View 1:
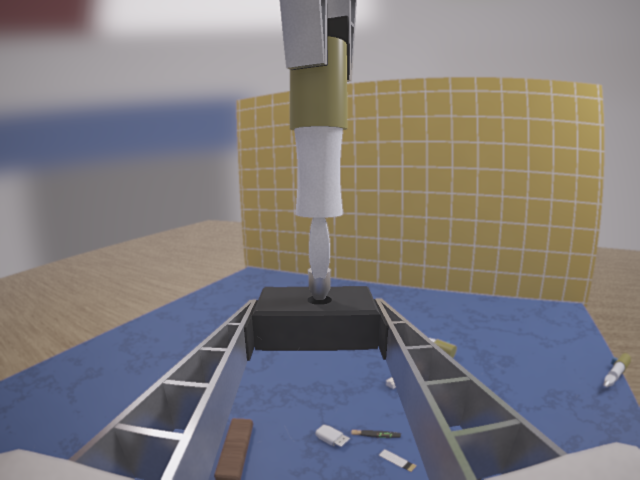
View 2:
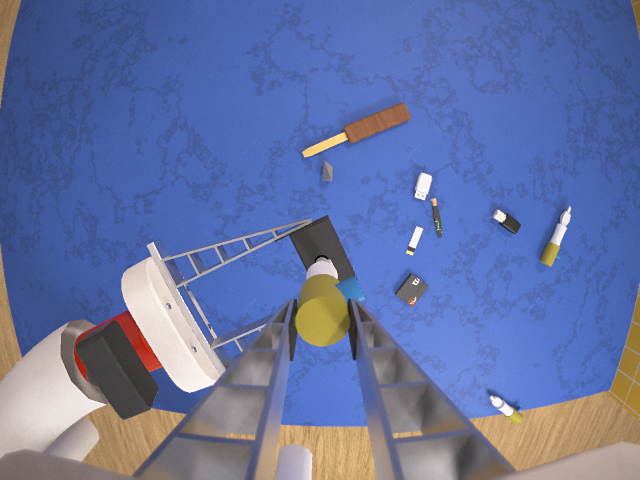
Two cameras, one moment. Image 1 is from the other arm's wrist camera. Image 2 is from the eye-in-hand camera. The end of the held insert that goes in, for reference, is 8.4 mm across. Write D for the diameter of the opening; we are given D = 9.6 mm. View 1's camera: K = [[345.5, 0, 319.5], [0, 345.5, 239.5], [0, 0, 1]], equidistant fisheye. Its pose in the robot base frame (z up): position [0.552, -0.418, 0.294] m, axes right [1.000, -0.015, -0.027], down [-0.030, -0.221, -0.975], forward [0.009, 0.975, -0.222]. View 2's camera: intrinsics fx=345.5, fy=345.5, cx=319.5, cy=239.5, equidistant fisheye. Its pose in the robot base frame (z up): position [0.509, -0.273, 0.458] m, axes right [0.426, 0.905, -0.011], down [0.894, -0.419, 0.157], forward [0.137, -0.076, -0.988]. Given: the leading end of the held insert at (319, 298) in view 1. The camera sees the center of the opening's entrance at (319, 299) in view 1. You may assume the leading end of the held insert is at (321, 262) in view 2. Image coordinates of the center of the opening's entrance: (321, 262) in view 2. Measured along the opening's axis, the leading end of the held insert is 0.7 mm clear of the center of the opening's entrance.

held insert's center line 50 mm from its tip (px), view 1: (318, 165)
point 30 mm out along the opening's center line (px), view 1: (319, 222)
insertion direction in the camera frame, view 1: [0.01, 0.97, 0.22]
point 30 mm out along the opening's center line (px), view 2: (322, 275)
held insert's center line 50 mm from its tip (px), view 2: (322, 286)
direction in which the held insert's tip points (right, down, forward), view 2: [0.00, -0.18, 0.98]
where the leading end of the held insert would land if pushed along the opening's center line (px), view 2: (321, 262)
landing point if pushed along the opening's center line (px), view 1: (319, 299)
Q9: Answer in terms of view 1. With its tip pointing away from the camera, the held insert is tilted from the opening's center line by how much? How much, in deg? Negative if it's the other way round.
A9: 0.0
